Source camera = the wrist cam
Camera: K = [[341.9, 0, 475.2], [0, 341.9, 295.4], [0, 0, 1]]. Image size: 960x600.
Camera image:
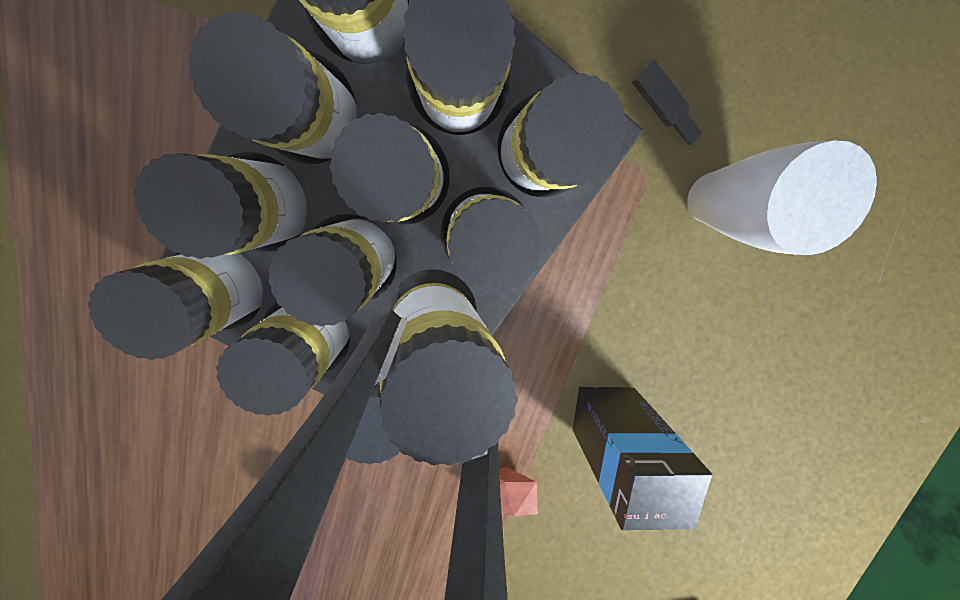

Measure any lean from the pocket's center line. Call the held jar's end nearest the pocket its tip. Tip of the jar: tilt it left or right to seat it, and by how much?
Right by 7°

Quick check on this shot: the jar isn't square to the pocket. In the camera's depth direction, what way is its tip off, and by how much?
Away from the camera, 5°

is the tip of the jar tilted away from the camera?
yes

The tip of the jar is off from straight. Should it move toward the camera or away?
toward

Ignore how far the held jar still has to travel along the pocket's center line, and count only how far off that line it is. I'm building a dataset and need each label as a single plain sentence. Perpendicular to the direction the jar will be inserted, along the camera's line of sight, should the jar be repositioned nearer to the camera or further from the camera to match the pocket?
It should be repositioned further from the camera.
